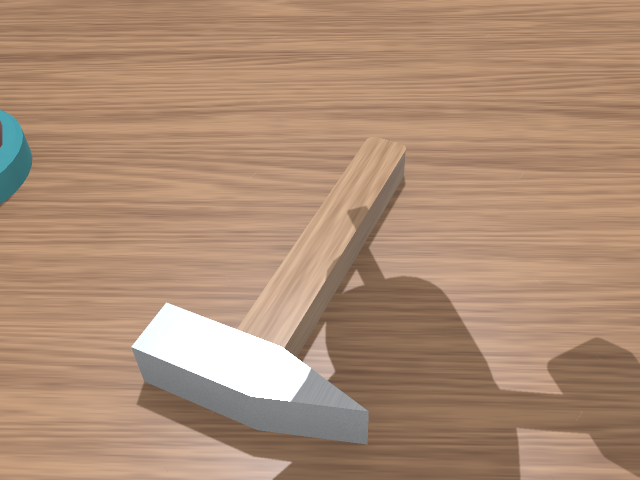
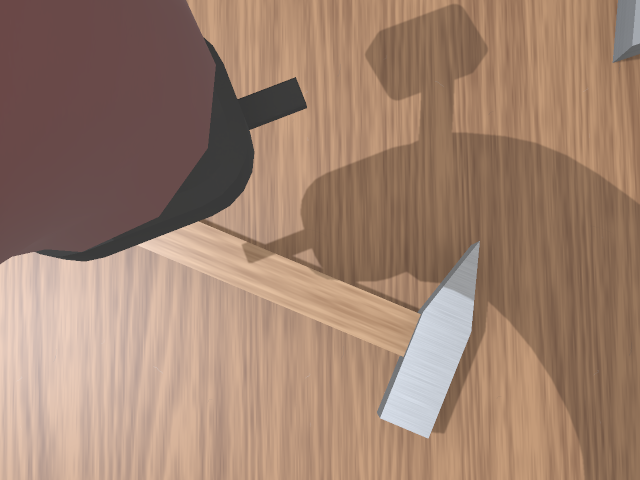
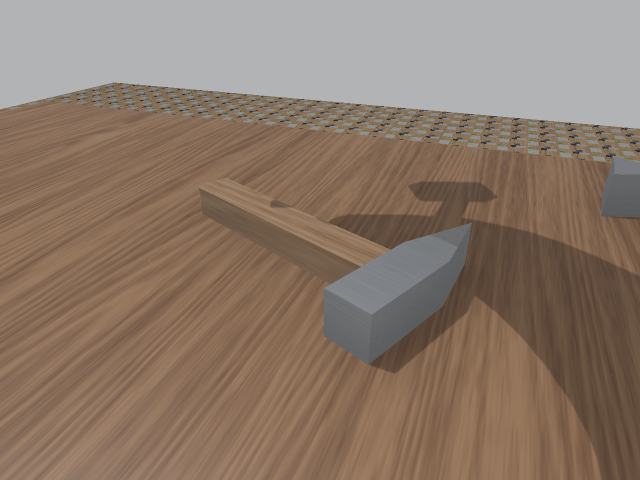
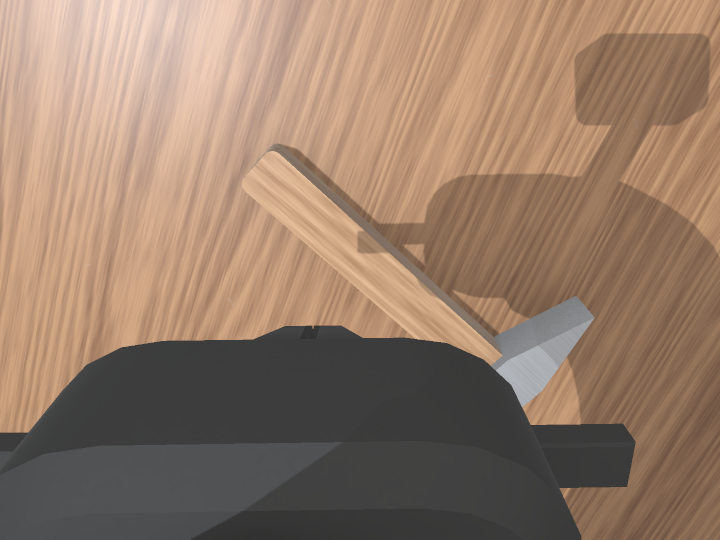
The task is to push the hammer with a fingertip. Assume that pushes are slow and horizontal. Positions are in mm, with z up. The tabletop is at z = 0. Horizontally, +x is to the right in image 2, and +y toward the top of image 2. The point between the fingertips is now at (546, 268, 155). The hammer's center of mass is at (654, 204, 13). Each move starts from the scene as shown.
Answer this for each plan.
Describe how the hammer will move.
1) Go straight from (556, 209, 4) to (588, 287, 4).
It slides, and turns clockwise by about 35° (seen from above).
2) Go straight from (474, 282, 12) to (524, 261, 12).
It slides along with almost no turn.
